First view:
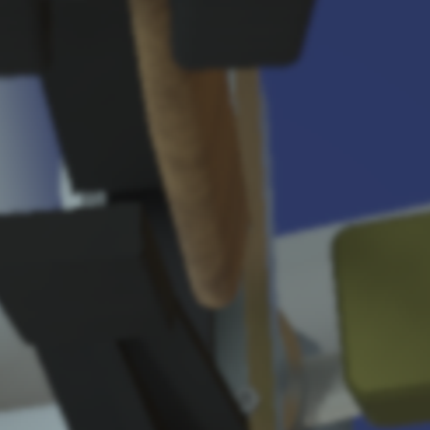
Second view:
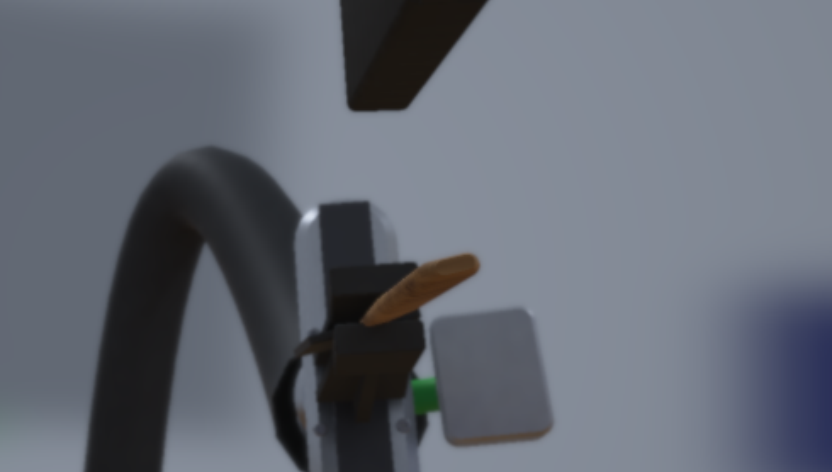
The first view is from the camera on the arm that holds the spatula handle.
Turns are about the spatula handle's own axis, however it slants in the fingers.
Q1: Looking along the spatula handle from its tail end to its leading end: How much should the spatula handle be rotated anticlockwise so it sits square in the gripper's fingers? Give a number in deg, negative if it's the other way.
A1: 12
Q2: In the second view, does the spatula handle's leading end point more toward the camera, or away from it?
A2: toward
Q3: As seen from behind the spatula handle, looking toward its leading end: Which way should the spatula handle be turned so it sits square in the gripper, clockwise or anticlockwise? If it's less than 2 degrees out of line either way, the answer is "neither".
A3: anticlockwise
